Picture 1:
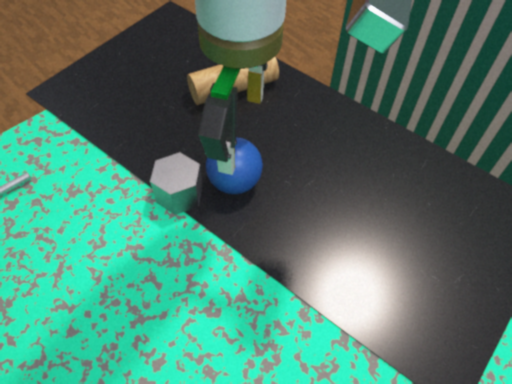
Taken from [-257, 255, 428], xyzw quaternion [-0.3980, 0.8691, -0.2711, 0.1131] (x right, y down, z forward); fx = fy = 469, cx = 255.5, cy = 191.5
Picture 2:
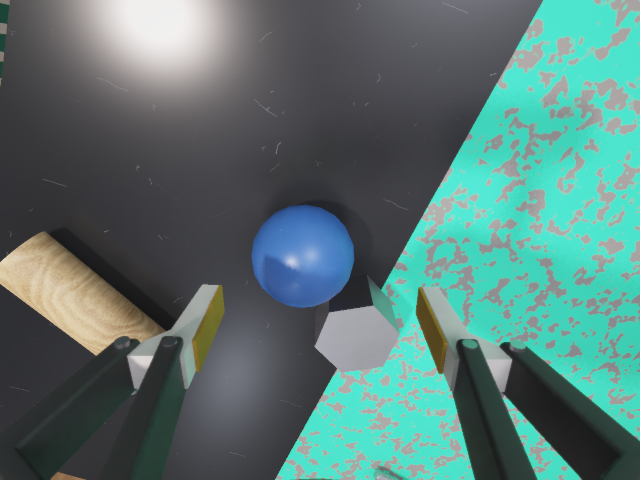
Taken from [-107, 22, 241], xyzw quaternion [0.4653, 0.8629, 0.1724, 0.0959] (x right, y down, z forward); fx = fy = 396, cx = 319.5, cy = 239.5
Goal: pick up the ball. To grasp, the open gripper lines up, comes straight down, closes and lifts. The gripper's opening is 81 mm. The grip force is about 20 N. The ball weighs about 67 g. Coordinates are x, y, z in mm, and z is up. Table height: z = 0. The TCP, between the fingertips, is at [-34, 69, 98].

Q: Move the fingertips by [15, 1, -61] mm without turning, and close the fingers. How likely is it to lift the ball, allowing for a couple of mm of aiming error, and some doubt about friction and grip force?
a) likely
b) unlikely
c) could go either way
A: a

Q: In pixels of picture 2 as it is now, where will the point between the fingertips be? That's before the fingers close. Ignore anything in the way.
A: [307, 263]

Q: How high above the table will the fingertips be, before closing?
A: 37 mm

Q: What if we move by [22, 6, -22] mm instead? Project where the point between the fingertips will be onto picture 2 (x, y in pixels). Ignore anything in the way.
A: [305, 314]

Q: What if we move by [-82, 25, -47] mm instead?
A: [458, 147]

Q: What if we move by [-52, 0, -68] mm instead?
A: [373, 163]

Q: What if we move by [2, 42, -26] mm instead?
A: [387, 314]

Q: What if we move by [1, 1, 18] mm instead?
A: [322, 327]

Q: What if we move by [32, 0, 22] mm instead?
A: [274, 388]

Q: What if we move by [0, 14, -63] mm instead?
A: [340, 253]

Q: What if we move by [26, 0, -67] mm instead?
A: [296, 271]
